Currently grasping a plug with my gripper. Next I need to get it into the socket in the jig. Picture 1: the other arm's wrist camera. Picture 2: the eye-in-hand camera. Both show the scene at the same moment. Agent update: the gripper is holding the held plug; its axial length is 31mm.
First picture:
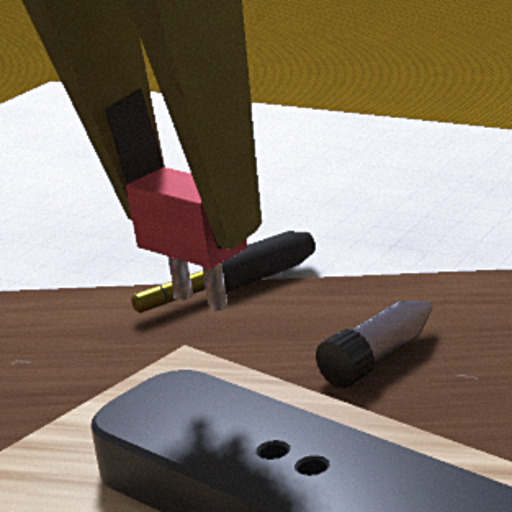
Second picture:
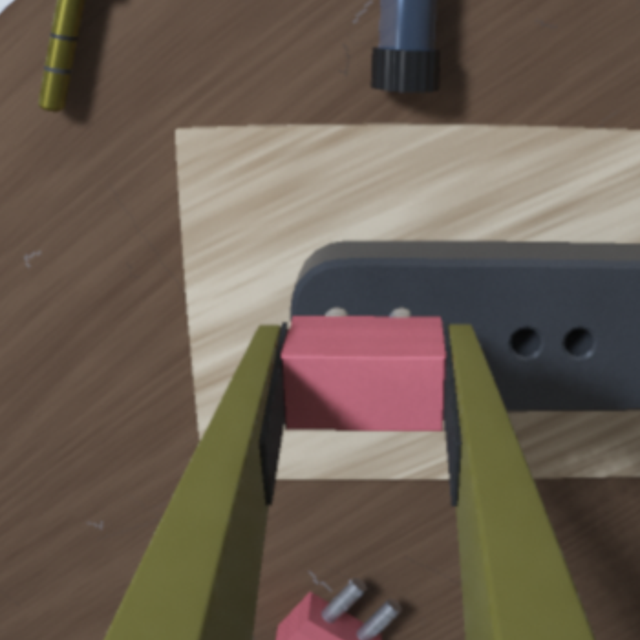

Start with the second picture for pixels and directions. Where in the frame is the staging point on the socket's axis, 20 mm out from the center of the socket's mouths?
x=570, y=380

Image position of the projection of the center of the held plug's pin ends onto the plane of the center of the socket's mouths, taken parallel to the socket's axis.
x=371, y=280

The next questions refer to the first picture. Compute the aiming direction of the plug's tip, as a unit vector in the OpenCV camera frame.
[0.07, 0.89, 0.45]

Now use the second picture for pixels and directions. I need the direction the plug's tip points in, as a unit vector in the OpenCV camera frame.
[0.01, -0.41, 0.91]

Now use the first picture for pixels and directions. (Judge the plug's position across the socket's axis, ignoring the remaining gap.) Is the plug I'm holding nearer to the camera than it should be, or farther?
It's farther than it should be.

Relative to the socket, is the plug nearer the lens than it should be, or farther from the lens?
Farther

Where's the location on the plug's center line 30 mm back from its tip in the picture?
x=182, y=189

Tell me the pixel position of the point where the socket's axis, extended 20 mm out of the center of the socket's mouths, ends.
x=284, y=382

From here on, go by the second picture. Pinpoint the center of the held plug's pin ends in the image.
x=369, y=319

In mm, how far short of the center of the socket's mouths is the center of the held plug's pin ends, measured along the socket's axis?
24 mm

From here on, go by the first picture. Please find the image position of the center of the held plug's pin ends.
x=200, y=301

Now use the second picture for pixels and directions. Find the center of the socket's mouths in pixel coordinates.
x=553, y=343

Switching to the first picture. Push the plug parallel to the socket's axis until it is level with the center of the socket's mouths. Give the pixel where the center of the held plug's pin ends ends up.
x=212, y=384

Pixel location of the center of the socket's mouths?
x=292, y=457
